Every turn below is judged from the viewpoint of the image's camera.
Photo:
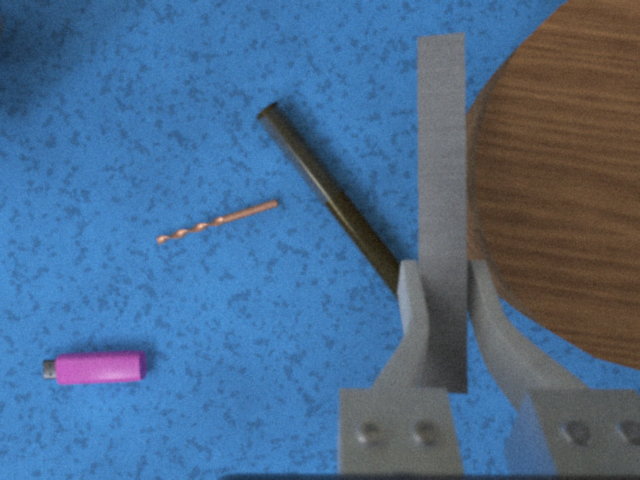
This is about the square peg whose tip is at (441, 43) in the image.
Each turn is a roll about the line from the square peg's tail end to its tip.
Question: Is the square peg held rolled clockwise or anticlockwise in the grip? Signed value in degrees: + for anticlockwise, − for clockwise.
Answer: 14
